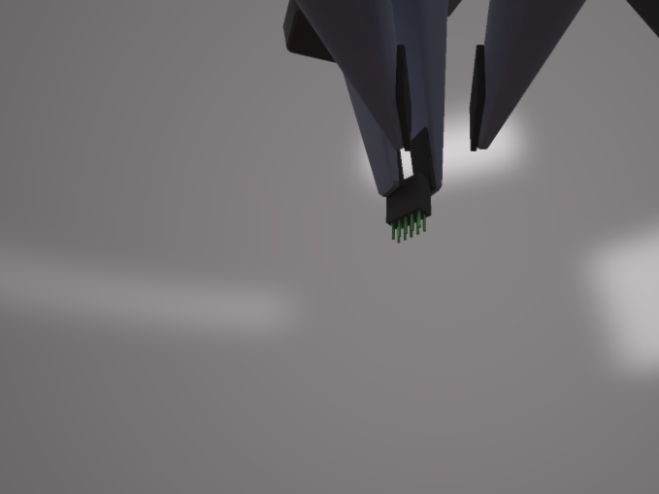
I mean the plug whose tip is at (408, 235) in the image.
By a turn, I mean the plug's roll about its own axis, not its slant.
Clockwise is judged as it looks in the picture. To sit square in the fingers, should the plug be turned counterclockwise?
yes
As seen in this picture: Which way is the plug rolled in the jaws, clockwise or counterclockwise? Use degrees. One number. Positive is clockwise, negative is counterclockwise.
26
